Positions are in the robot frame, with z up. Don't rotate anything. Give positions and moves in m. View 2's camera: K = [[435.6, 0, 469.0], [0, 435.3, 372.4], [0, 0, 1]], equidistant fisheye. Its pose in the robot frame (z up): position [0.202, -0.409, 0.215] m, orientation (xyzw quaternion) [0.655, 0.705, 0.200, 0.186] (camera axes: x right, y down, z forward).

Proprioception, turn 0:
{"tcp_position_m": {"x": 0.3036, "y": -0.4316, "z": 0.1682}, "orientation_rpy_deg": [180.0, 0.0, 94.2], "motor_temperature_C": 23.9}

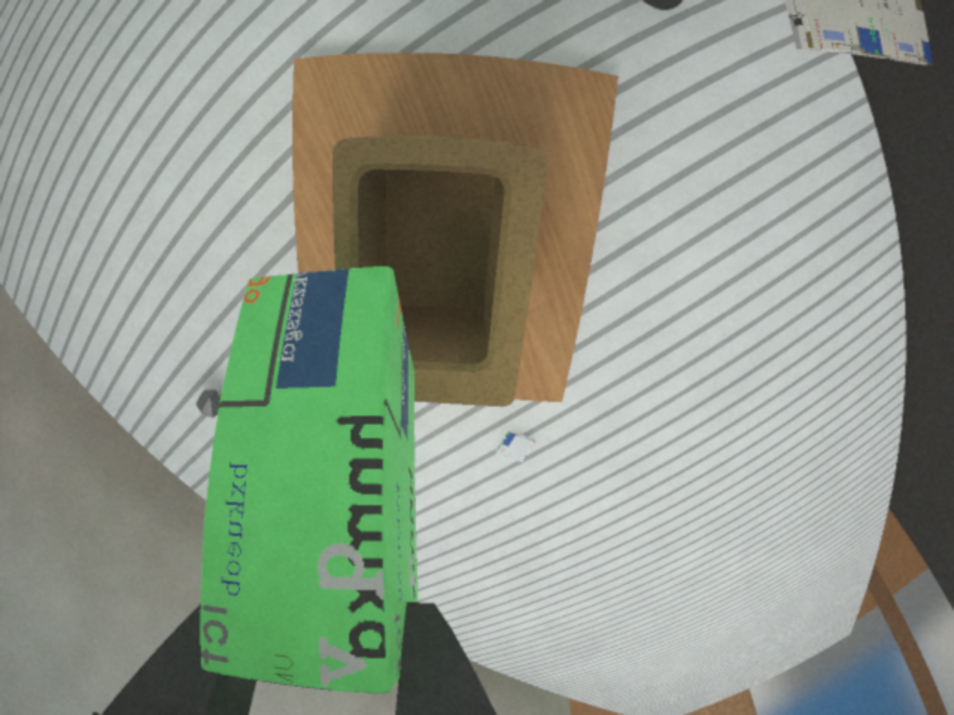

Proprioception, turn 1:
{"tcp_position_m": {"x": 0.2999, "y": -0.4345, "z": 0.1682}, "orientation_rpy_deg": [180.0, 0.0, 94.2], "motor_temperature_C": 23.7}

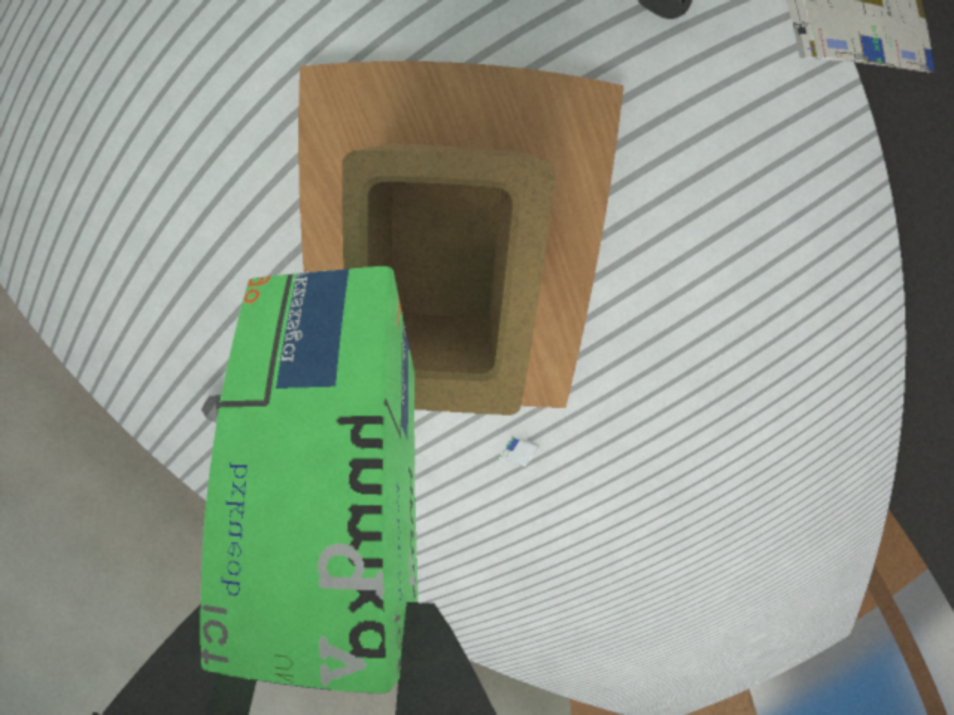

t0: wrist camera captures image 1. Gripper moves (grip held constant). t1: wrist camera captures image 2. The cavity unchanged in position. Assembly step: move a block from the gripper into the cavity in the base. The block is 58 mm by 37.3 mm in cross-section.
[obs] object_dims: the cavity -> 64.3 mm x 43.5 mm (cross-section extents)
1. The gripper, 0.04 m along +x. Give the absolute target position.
{"x": 0.3399, "y": -0.4345, "z": 0.1682}
